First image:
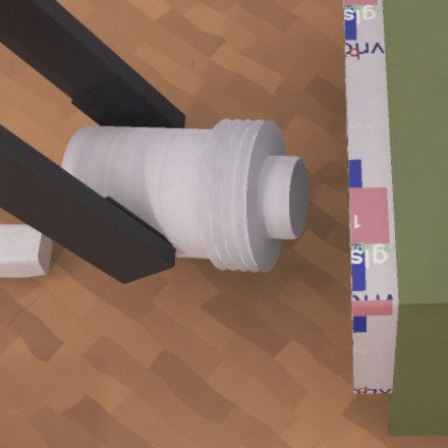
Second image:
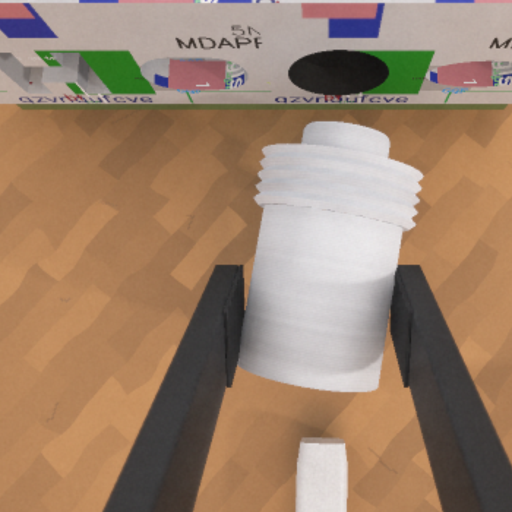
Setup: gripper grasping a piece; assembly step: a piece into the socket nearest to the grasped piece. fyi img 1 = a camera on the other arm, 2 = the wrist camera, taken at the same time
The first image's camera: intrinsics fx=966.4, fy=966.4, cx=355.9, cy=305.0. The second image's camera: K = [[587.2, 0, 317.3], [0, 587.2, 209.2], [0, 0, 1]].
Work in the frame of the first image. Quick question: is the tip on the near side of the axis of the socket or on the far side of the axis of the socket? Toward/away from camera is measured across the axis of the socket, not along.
far side

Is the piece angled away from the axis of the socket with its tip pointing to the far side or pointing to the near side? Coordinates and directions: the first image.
near side

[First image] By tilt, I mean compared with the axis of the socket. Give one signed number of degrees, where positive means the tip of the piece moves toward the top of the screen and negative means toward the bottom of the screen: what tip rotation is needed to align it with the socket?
4

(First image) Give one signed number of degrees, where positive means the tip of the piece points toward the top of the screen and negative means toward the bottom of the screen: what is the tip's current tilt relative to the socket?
-4

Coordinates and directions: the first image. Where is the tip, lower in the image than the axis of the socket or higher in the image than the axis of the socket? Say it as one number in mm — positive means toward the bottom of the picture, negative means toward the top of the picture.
5.6

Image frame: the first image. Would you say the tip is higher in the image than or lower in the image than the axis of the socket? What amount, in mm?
5.6 mm lower

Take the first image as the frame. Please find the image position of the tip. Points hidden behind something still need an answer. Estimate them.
(299, 198)

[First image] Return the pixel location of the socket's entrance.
(348, 176)

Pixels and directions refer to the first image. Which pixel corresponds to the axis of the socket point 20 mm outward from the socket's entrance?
(275, 178)

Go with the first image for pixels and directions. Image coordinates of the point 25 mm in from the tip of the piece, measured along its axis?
(213, 194)

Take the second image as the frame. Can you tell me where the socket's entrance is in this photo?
(338, 74)

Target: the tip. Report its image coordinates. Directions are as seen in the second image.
(347, 133)

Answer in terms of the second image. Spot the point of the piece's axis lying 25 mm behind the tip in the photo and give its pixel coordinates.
(331, 226)

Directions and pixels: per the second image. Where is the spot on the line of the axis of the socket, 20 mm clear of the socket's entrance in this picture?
(339, 147)

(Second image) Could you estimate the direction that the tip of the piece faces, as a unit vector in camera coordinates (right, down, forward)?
[0.17, -0.98, 0.10]

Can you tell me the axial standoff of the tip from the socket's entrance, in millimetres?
13.9

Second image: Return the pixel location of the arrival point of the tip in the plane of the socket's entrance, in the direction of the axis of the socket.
(346, 84)

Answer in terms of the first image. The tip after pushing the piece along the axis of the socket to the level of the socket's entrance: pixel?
(348, 197)
